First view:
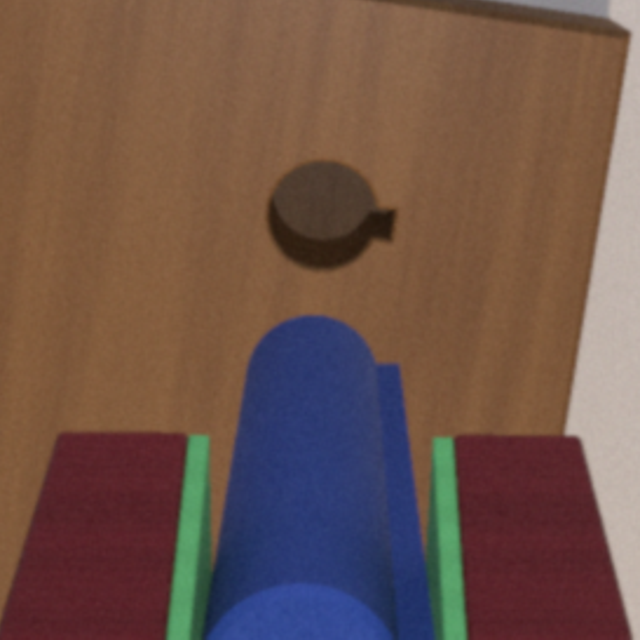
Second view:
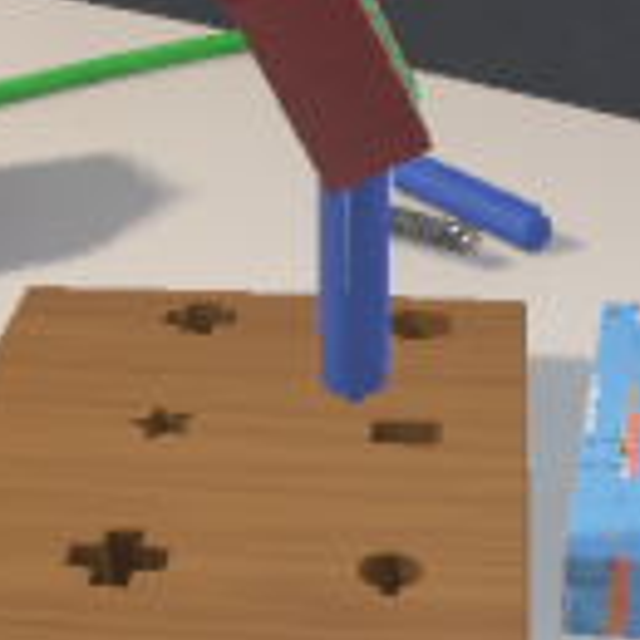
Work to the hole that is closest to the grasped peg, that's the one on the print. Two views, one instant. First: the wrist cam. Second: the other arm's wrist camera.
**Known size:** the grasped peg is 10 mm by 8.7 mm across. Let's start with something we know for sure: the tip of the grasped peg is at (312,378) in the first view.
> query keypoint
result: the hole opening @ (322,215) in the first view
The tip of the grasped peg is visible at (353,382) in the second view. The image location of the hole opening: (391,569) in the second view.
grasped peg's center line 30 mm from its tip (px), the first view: (304,561)
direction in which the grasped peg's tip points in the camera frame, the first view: [-0.05, -0.08, 1.00]
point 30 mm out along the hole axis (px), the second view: (393,371)
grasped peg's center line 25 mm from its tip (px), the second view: (353,199)
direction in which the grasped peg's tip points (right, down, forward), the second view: [-0.02, 0.87, 0.50]
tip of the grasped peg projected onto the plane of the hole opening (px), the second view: (354,568)
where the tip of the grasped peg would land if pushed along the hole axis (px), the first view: (316,275)

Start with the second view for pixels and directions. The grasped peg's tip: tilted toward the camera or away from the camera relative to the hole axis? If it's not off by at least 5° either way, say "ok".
ok

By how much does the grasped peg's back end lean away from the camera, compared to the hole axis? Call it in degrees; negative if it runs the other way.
0.0

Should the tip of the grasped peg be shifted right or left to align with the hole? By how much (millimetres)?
right, 5.0 mm

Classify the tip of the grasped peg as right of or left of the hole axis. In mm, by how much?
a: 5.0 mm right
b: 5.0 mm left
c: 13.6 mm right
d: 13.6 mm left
b

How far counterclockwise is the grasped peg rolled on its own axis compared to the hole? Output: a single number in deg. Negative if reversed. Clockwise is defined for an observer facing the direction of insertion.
+7.5
